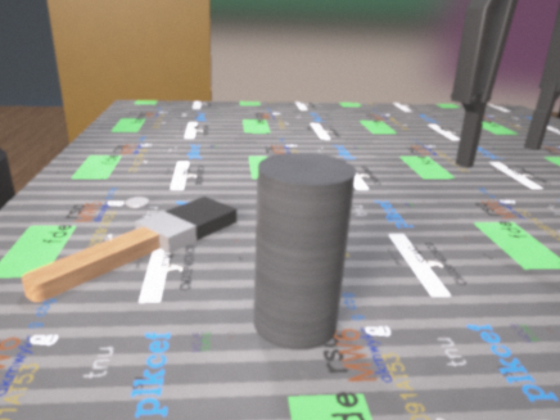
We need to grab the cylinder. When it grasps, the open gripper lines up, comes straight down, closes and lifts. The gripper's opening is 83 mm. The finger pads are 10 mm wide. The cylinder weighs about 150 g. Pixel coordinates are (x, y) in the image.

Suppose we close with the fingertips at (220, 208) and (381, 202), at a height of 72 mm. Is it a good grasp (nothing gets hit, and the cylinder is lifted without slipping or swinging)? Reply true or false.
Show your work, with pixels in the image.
Way in: clear.
The fingers overlap it by 20 mm from their tips.
Width at the pads: 46 mm
Once gripped, the pads press on it head-on.
Weight: about 150 g
Center of mass: (300, 250), 1 mm horizontally from the middle of where it's gripped
The pads can hold that.
Answer: true
